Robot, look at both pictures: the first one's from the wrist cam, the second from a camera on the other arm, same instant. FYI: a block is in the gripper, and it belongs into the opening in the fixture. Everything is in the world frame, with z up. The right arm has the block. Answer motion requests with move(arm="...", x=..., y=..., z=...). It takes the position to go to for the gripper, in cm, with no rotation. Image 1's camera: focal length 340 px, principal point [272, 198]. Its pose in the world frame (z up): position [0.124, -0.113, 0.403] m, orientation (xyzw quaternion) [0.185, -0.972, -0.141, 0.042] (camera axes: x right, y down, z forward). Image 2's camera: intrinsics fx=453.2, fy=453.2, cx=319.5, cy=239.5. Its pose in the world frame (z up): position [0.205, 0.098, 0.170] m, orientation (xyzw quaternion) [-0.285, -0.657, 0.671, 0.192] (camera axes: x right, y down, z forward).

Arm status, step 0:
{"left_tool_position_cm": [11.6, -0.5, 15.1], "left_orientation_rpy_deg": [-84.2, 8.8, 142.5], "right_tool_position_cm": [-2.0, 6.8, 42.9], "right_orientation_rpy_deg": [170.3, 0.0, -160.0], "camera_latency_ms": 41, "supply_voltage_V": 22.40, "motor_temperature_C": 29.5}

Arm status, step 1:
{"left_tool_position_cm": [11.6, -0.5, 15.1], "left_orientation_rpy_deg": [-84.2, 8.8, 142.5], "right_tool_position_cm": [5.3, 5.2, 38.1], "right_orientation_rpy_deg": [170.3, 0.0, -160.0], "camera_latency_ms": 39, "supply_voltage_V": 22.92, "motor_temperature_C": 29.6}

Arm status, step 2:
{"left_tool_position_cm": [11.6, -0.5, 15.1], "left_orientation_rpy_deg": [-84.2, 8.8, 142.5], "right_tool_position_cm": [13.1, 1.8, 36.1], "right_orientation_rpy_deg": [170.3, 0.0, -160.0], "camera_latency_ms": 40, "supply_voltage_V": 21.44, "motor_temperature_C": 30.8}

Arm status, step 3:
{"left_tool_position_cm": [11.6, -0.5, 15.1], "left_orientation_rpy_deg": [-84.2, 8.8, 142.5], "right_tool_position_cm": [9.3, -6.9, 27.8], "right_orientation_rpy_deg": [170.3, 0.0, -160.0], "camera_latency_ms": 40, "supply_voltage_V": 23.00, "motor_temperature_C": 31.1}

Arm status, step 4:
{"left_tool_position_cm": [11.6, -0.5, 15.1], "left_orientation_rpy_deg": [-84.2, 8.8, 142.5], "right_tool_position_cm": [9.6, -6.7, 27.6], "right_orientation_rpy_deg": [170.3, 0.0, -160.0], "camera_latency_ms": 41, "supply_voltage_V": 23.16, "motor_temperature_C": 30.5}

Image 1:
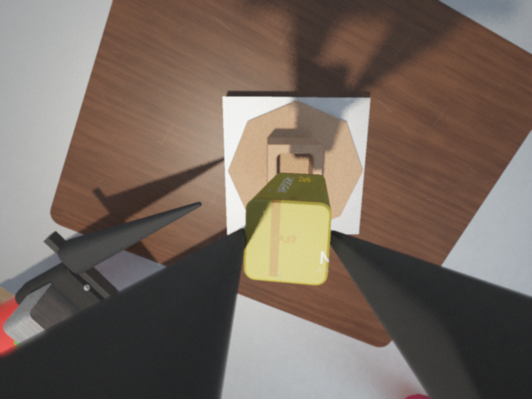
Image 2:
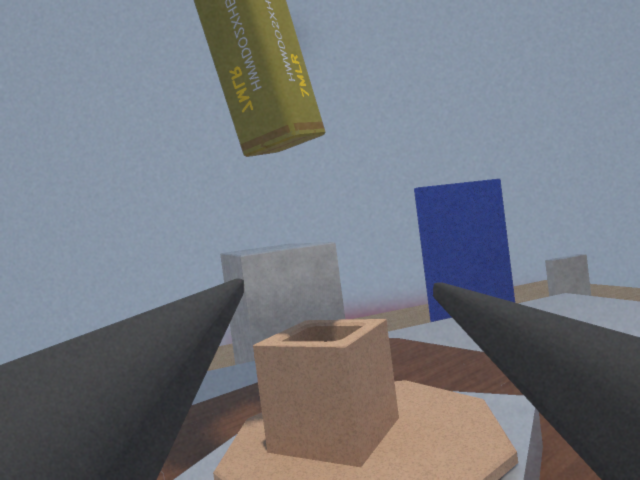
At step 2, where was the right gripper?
[13.1, 1.8, 36.1]
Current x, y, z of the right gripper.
[9.6, -6.7, 27.6]
